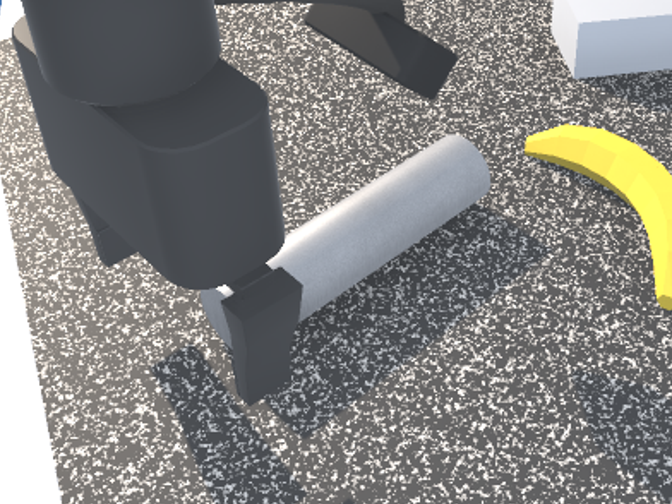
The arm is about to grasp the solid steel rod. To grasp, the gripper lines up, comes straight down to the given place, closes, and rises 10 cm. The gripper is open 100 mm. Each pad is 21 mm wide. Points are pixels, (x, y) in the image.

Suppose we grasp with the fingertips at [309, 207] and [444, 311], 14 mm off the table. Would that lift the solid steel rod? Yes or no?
Yes
